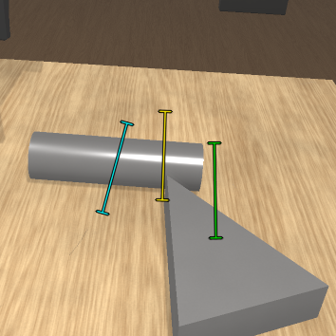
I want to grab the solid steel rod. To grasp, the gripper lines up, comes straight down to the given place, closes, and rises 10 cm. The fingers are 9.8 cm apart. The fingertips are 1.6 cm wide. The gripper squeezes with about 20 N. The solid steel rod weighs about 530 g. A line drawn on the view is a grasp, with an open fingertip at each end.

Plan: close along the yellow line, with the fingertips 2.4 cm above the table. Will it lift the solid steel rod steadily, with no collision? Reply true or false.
false
